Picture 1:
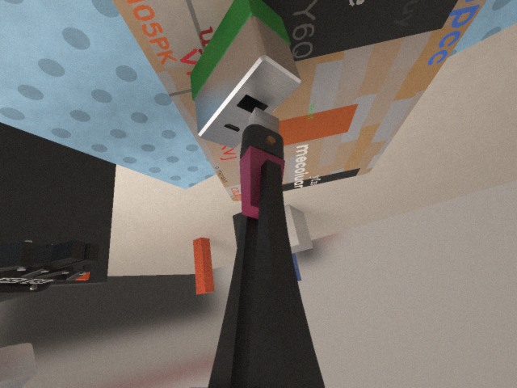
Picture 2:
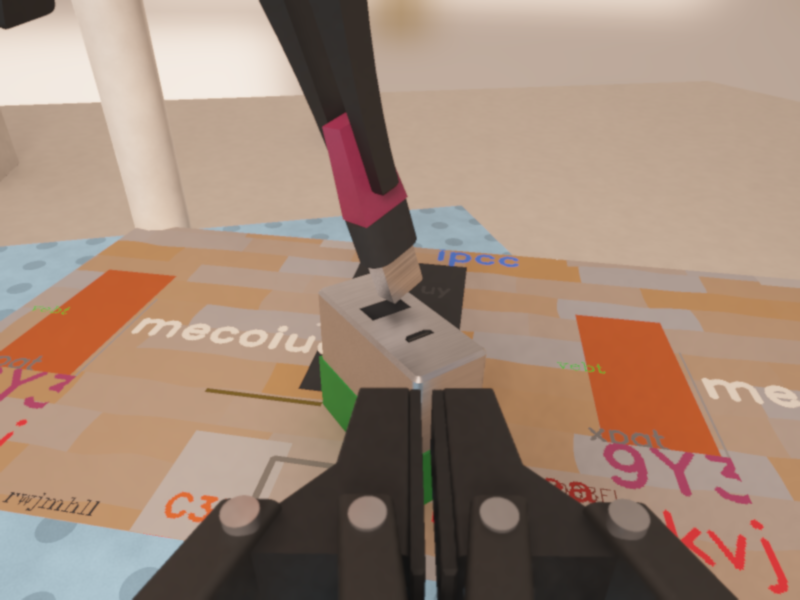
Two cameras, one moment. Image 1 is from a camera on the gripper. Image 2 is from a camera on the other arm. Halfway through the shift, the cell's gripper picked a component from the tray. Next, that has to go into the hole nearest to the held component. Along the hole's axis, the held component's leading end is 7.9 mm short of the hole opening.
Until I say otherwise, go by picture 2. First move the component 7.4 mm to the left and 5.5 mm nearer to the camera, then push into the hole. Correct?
Not yet. Tilt the component's tail end 15° to the right and 9° further from the camera, pivoting on its leading end. Turn it 11° clockwise, as seen from its tail end. Then make that move, and slide it straight in.
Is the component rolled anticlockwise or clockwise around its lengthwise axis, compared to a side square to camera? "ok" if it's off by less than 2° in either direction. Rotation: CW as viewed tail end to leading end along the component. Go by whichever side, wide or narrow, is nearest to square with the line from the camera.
Anticlockwise
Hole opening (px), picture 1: (252, 105)
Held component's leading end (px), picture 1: (263, 117)
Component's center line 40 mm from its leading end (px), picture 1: (262, 154)
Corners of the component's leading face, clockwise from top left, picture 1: (255, 107), (278, 118), (271, 127), (249, 117)
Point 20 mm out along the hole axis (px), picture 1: (257, 126)
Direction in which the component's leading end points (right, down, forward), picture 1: [0.03, -0.80, 0.59]
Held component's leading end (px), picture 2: (400, 288)
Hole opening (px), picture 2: (385, 308)
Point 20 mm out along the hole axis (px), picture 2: (385, 271)
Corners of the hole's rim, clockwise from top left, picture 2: (358, 308), (397, 296), (411, 307), (372, 320)
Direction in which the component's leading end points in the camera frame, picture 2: [0.24, 0.75, 0.62]
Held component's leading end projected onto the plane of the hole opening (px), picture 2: (400, 302)
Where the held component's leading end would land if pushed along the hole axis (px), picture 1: (262, 110)
